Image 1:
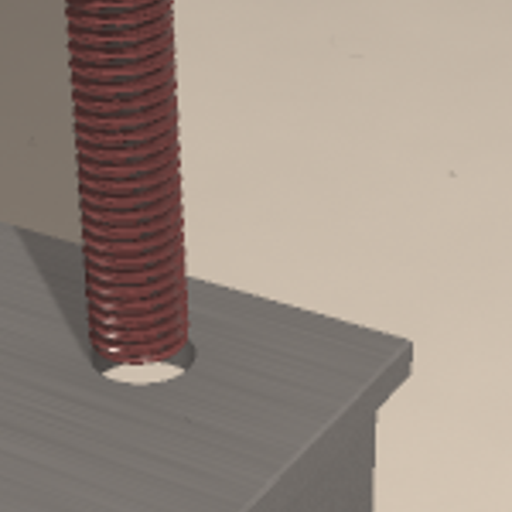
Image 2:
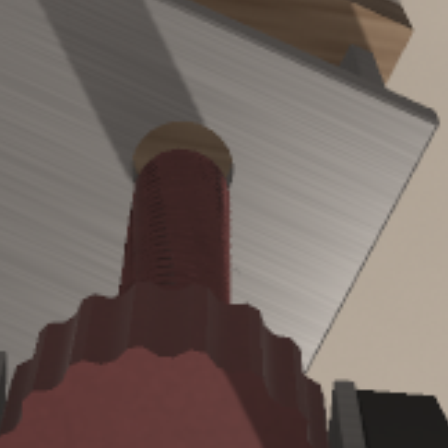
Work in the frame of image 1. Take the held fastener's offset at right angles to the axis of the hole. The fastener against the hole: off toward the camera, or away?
toward the camera
